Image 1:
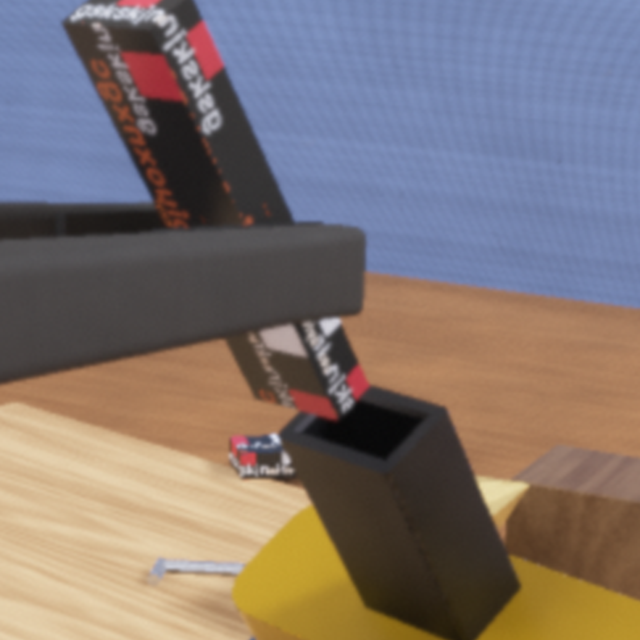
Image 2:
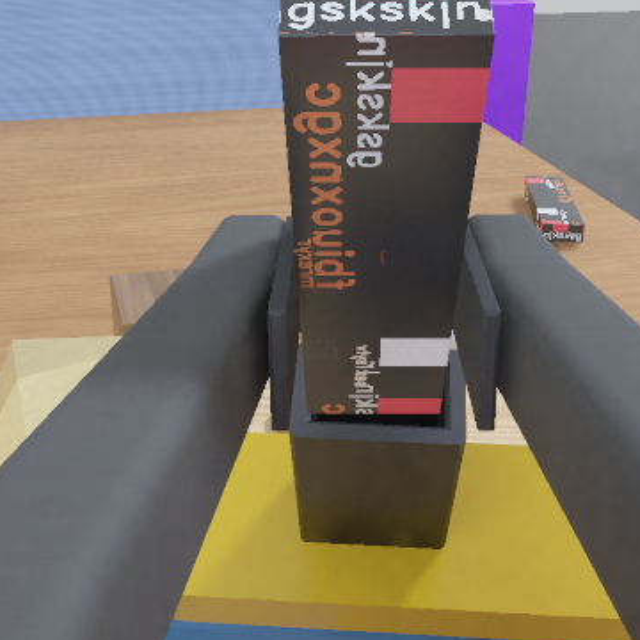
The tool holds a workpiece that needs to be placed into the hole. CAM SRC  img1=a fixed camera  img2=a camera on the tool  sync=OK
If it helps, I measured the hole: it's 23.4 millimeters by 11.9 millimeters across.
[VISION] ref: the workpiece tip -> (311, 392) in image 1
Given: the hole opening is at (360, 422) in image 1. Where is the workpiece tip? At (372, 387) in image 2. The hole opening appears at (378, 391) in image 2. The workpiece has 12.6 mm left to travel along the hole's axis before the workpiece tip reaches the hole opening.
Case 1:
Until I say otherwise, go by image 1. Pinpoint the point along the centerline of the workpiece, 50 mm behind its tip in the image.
(201, 165)
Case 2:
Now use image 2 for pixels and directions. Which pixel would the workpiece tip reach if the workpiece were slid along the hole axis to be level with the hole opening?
(371, 423)
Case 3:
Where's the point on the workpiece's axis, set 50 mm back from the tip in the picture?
(379, 188)
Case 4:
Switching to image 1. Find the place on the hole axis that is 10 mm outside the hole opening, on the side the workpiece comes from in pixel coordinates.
(342, 383)
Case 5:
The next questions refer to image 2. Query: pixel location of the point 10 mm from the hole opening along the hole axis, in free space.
(380, 362)
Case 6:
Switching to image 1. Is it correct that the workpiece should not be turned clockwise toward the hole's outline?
No
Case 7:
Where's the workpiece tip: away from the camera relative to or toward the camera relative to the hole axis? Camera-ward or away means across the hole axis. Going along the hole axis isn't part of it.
toward
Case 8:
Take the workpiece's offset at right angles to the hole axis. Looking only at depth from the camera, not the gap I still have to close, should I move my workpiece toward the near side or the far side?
Toward the far side.
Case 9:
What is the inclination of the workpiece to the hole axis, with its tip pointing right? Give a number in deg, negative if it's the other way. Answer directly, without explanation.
0
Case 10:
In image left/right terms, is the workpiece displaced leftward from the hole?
Yes
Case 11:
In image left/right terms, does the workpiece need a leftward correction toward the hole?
No
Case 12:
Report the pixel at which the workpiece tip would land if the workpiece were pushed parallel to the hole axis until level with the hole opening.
(336, 442)
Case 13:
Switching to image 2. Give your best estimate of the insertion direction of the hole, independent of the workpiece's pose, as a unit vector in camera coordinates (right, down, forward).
[0.01, 0.59, 0.81]
